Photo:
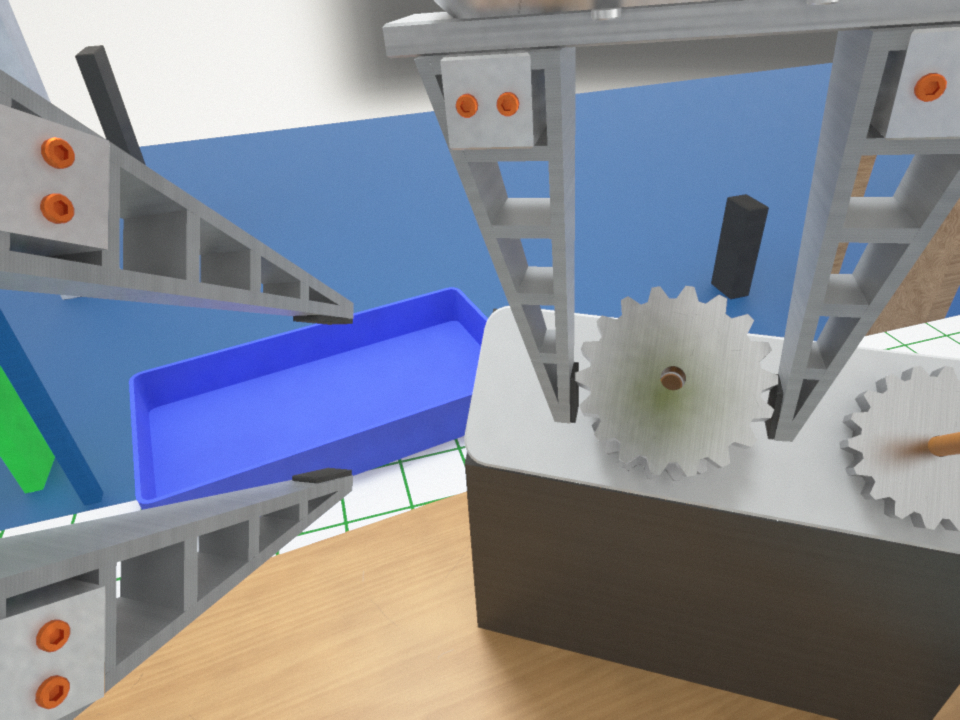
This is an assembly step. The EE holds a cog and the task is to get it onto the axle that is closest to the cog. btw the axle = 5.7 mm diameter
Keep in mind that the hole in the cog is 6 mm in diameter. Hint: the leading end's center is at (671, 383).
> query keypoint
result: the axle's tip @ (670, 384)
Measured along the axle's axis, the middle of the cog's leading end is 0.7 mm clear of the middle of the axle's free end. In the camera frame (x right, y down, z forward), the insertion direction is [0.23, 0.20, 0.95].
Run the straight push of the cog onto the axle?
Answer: Yes. It's lined up and straight, so guide it straight on.

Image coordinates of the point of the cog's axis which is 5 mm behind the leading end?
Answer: (672, 380)

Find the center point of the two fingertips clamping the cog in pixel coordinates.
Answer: (668, 421)

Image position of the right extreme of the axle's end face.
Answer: (680, 383)

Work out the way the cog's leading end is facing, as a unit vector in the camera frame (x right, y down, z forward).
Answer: [0.23, 0.20, 0.95]

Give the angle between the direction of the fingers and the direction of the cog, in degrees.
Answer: 46°

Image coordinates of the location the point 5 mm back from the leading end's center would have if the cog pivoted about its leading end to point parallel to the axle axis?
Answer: (672, 380)
